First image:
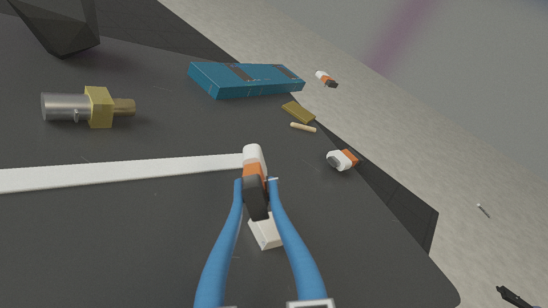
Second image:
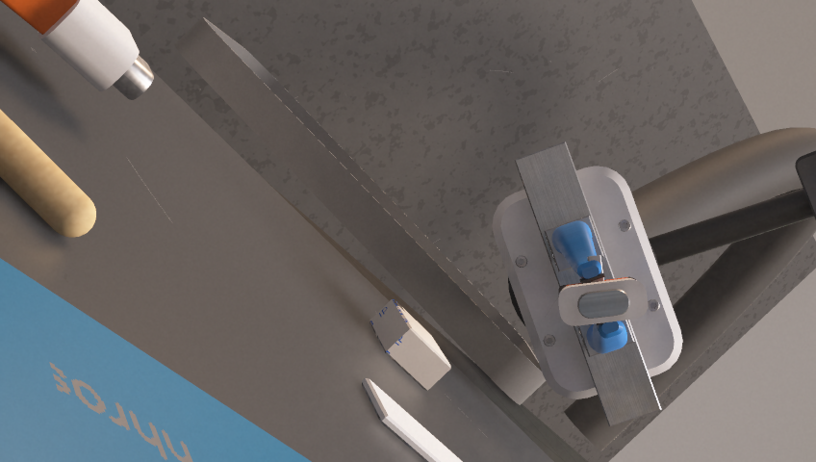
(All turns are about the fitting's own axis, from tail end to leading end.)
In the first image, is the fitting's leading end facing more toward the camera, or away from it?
away
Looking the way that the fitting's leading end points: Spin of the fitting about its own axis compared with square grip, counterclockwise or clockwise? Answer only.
counterclockwise
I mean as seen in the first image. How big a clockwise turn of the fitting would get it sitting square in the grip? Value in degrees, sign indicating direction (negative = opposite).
12
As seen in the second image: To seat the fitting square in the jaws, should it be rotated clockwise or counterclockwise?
counterclockwise
